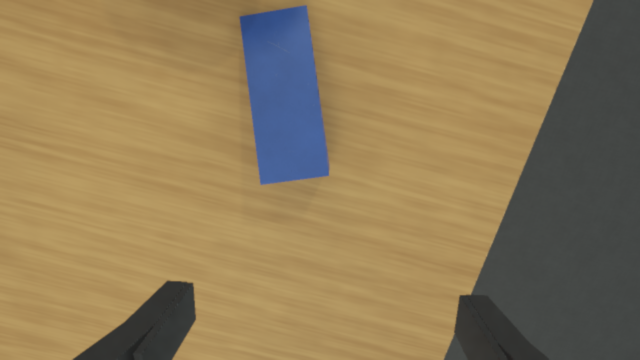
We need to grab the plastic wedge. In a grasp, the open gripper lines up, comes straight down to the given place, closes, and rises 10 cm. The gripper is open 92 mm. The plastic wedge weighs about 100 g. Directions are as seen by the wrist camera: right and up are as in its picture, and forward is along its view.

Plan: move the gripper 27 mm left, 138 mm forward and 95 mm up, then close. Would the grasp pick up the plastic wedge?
Yes.

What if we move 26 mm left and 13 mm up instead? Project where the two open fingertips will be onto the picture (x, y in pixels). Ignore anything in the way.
(122, 264) and (382, 276)

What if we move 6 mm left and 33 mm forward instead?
(209, 275) and (413, 284)

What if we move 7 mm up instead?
(195, 281) and (456, 293)

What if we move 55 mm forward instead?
(233, 263) and (413, 271)

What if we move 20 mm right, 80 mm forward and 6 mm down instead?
(278, 262) and (435, 269)

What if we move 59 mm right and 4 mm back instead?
(363, 304) and (637, 317)
